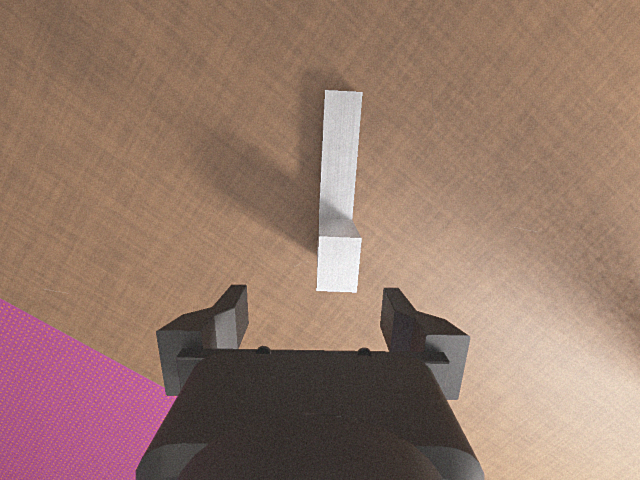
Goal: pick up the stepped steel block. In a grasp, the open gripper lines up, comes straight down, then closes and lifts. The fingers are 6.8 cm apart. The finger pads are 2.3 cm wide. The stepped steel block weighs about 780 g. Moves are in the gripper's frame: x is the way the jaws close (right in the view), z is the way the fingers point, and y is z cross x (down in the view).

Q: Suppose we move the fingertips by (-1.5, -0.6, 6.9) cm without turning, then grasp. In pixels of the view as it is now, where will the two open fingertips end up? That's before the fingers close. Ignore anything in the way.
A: (248, 249) and (341, 251)

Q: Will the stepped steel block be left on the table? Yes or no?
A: Yes
